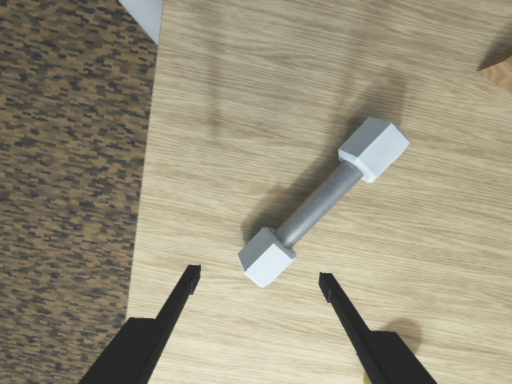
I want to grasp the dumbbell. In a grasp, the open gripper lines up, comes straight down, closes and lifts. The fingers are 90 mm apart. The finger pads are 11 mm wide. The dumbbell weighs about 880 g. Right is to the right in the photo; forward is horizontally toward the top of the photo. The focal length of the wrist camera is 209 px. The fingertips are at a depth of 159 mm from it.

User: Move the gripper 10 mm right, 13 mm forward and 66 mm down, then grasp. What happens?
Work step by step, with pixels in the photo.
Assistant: Open fingertips: (226, 226) and (310, 231)
Their height above the table: 11 mm
Way in: clear.
The fingers overlap it by 31 mm from their tips.
Width at the pads: 57 mm
Once gripped, the pads press on it about 35° from head-on.
Weight: about 880 g
Center of mass: (316, 205), 48 mm horizontally from the middle of where it's gripped
That's more twist than the pads can resist.
Answer: It swings in the fingers, since they grip too far from its center of mass.

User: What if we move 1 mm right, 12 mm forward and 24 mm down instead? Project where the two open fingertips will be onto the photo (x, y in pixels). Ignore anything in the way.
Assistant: (208, 243) and (312, 250)

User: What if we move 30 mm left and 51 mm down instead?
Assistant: (183, 243) and (273, 249)
